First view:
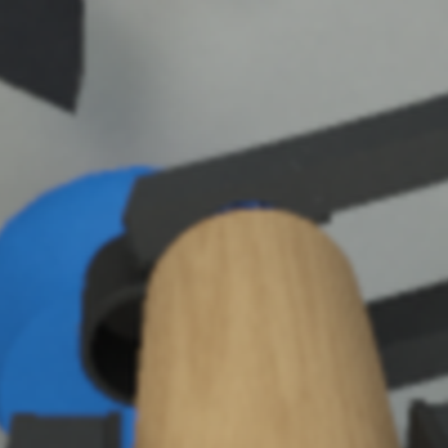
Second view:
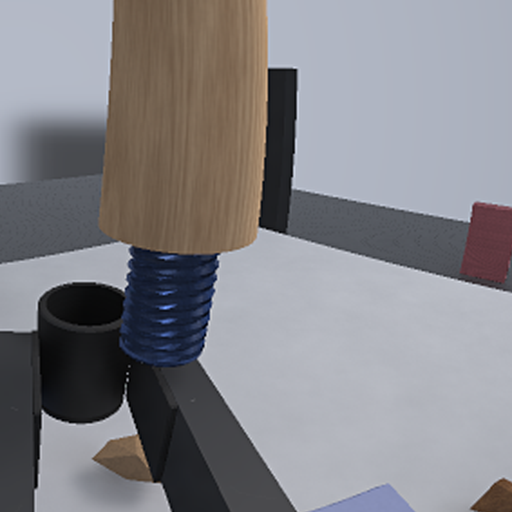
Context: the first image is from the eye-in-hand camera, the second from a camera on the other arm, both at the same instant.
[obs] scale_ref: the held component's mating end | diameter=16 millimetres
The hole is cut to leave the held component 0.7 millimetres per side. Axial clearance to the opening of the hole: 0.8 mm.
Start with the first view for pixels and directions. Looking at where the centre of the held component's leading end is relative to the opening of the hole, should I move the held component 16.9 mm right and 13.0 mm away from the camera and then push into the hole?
Not yet. That move goes the wrong way. Swing the held component's tail end 5° right, pivoting on its tip. Shift the held component 16.9 mm left and 13.0 mm away from the camera. Then slide it straight in.
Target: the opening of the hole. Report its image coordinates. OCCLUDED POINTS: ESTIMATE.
x=149, y=349
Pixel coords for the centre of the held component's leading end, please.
x=248, y=250
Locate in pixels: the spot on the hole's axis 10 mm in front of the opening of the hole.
x=151, y=378
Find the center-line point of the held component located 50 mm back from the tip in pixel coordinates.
x=261, y=405
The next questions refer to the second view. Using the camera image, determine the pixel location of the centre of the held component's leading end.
x=161, y=346
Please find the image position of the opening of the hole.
x=87, y=303
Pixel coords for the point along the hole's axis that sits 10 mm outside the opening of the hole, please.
x=90, y=262
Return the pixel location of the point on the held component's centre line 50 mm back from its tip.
x=189, y=64
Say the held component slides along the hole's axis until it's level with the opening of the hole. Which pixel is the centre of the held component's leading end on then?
x=160, y=349
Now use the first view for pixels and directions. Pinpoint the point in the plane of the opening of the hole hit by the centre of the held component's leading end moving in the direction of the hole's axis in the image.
x=247, y=248
